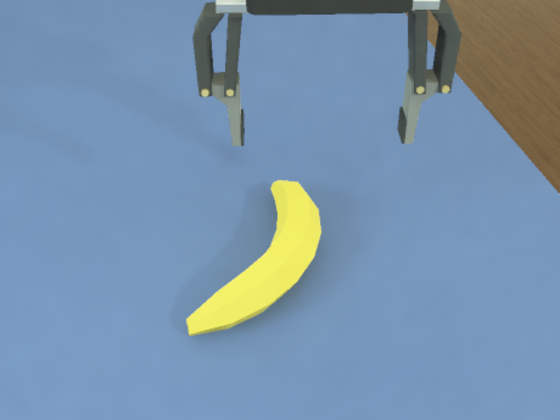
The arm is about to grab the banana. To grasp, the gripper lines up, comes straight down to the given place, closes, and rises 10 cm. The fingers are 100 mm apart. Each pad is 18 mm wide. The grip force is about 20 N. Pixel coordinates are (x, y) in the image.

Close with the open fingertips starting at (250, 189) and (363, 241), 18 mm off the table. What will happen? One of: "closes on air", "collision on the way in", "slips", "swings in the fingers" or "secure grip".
slips
